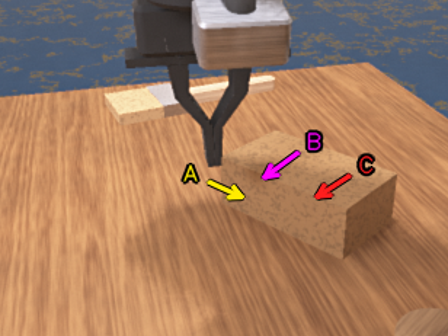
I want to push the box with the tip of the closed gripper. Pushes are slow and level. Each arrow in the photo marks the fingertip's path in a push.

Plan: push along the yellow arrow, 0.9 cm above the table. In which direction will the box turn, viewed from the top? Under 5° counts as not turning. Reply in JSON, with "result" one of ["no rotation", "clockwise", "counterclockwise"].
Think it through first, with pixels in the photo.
The push goes from [209, 182] to [241, 196].
In the photo, it goes mostly right.
The center of mass is at [306, 188]. Projected to the push's height, it's at [305, 201].
The push's line passes below the center of mass.
Pushing right, below the center of mass, turns it counterclockwise.
Answer: {"result": "counterclockwise"}
